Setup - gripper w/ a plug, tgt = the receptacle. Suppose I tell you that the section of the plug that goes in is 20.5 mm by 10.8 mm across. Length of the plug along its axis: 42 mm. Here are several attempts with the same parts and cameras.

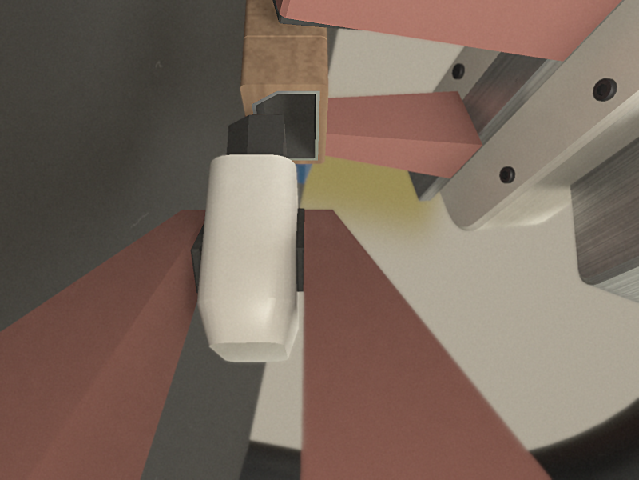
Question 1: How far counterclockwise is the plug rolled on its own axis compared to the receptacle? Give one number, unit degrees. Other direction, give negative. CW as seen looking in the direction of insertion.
0.0
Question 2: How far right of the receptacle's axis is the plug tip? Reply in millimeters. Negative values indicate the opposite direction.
-5
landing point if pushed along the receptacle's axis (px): (260, 135)
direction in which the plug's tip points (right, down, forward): [-0.02, -0.92, 0.39]

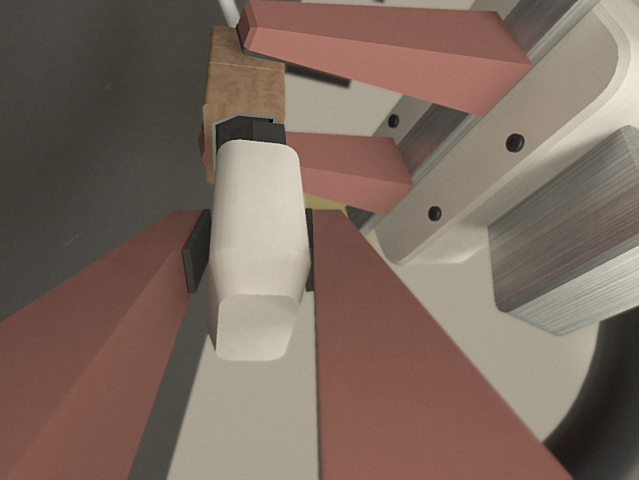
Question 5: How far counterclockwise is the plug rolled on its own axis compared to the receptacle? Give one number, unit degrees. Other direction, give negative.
-2.3
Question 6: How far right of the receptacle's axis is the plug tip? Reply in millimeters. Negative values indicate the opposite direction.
2
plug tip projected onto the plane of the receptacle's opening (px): (253, 152)
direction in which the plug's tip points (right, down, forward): [-0.10, -0.75, 0.65]

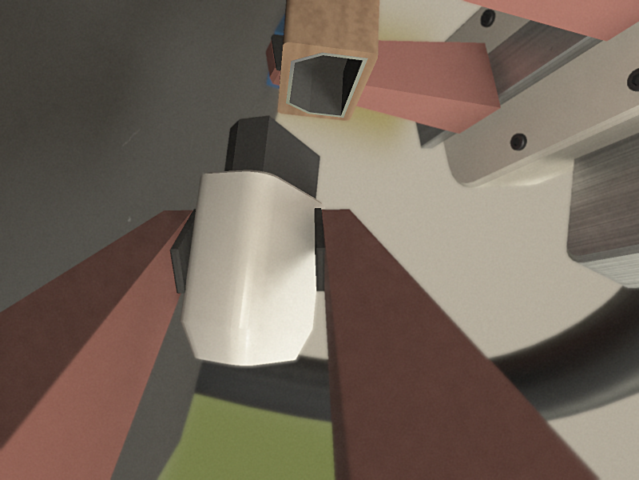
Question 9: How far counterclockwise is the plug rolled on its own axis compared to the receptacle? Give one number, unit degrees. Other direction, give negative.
32.9
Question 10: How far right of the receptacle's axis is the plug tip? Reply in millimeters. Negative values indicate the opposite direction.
-9
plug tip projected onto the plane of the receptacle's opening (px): (277, 94)
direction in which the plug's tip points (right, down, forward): [0.10, -0.98, 0.15]

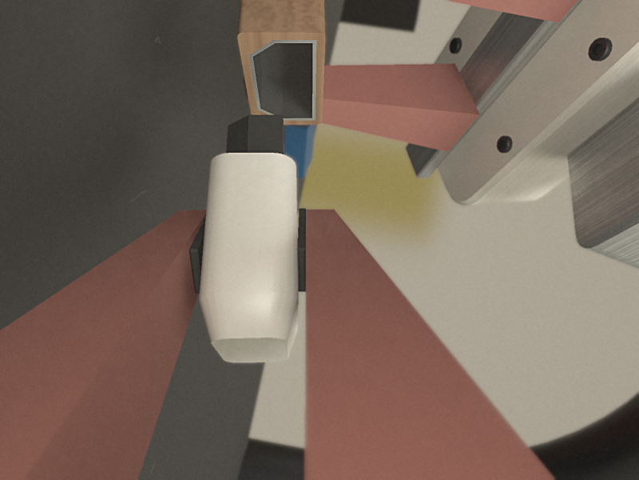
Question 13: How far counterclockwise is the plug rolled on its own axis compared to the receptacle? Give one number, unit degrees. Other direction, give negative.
-1.9
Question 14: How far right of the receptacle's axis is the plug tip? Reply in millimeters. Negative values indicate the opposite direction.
-5
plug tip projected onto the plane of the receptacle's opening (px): (260, 104)
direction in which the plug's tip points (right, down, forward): [-0.04, -0.90, 0.43]

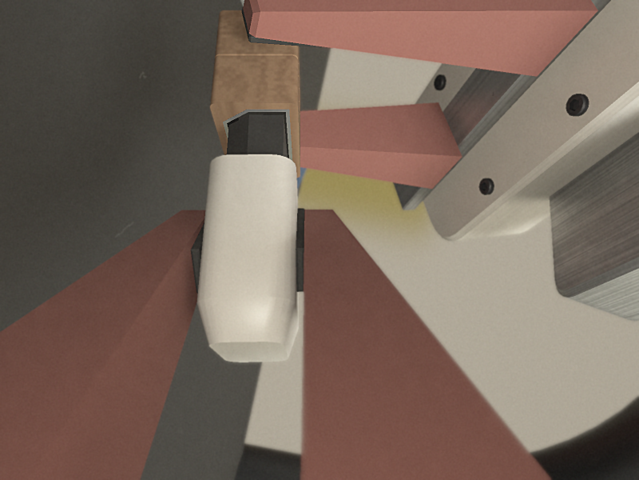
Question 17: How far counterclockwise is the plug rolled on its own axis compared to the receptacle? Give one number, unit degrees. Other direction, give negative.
0.0
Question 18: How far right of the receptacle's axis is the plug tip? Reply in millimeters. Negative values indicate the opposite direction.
0
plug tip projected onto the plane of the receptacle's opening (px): (260, 145)
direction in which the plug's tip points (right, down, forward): [-0.02, -0.92, 0.40]

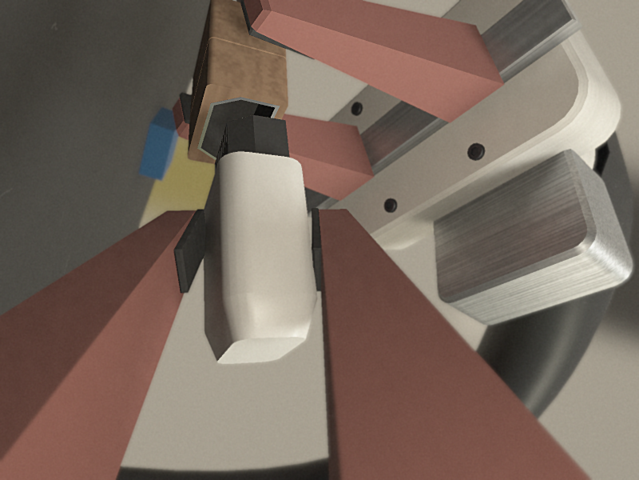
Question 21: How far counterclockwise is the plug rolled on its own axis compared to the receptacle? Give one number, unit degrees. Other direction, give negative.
1.9
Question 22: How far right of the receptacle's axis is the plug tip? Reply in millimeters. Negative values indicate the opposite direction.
3
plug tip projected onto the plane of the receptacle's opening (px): (246, 129)
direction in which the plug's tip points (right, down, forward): [-0.12, -0.91, 0.41]

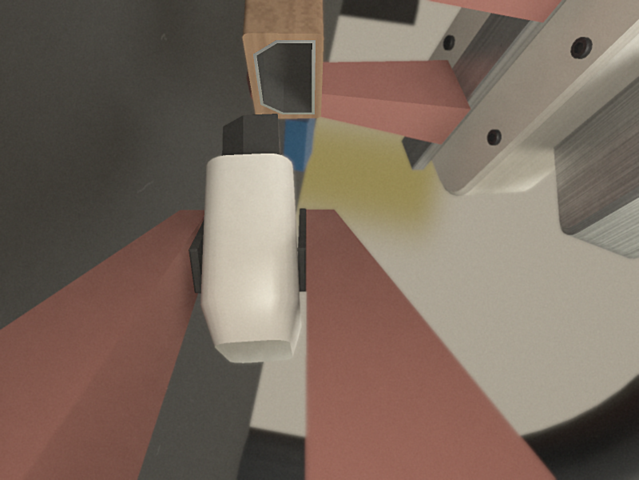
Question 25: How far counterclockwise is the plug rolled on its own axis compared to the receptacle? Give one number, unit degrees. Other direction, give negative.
0.0
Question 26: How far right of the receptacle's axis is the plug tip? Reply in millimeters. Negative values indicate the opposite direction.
-6
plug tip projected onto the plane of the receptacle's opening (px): (257, 82)
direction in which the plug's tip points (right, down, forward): [-0.07, -0.91, 0.40]

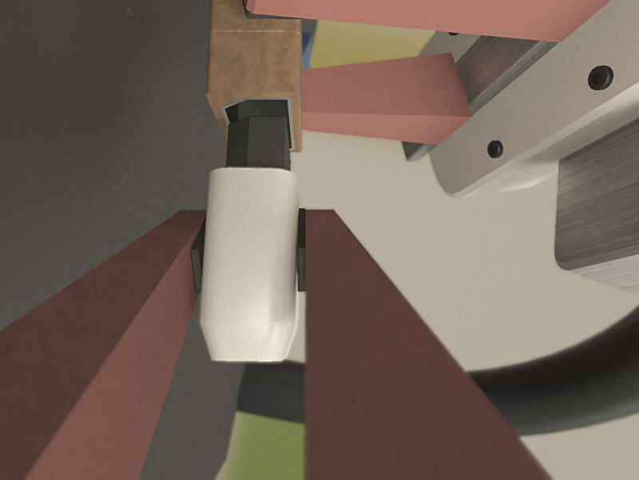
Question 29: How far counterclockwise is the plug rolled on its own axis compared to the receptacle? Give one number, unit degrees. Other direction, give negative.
0.3
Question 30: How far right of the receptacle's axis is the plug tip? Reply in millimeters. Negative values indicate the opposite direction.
0
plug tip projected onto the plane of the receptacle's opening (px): (262, 130)
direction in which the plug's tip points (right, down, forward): [0.01, -0.98, 0.21]
